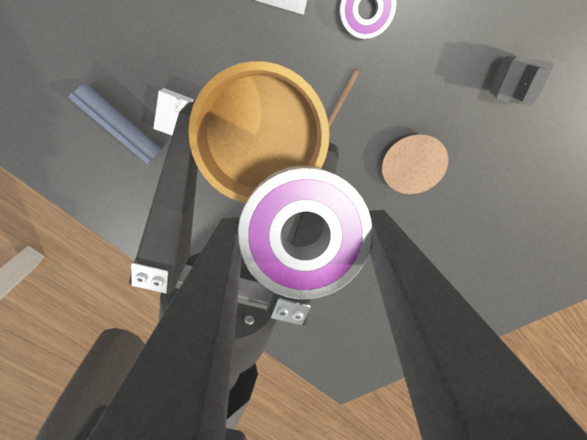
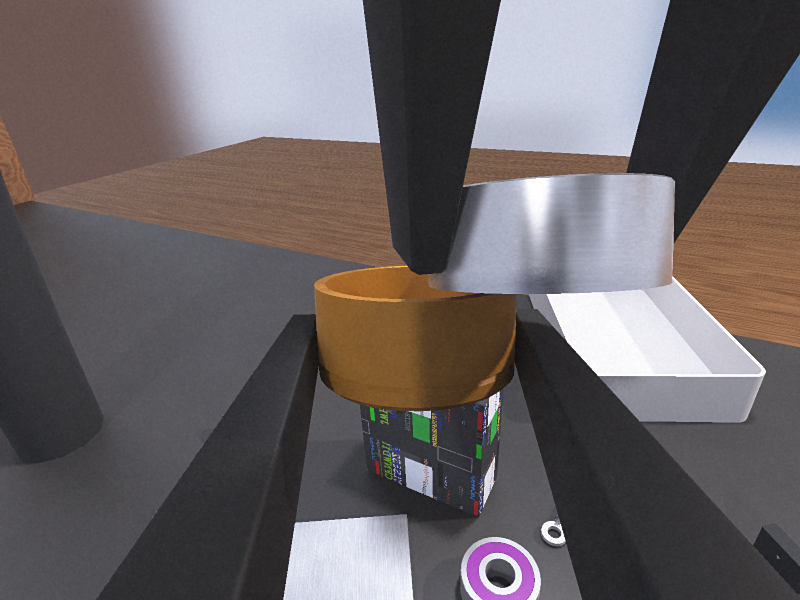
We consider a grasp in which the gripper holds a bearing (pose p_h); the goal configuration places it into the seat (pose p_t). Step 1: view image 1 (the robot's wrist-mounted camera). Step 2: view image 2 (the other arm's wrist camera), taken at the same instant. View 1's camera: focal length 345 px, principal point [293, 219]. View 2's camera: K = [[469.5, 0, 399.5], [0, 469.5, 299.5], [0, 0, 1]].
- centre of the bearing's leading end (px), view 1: [302, 225]
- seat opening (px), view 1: [259, 137]
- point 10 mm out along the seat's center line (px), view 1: [257, 139]
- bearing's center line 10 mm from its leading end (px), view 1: [304, 231]
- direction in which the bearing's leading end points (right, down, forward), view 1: [-0.04, -0.19, 0.98]
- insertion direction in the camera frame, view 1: [-0.03, -0.30, 0.95]
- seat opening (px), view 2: [414, 279]
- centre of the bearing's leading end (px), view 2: [541, 281]
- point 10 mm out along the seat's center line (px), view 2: [414, 239]
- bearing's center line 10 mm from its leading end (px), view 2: [541, 229]
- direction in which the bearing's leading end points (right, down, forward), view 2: [0.04, 0.99, 0.11]
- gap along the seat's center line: 4 mm
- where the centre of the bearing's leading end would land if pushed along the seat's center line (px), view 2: [540, 300]
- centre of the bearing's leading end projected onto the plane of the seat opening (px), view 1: [301, 222]

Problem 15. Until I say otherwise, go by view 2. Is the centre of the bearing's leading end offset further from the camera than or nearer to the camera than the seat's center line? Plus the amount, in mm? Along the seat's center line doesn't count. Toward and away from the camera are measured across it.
22 mm nearer

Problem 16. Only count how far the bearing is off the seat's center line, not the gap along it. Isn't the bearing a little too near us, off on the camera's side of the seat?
Yes

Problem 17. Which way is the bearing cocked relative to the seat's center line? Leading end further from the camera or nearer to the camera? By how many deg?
6° nearer

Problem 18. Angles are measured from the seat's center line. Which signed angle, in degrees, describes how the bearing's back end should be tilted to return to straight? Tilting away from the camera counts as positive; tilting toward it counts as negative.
-6°

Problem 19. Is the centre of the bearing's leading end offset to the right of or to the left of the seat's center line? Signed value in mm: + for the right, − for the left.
27

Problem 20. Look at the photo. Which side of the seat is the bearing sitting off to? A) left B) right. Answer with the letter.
B

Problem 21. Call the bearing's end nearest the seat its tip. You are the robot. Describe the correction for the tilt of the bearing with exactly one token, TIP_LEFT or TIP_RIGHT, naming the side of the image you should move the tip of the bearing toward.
TIP_LEFT

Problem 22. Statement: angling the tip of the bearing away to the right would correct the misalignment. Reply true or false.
false

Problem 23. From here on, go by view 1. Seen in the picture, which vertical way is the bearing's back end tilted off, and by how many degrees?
Up, 6°
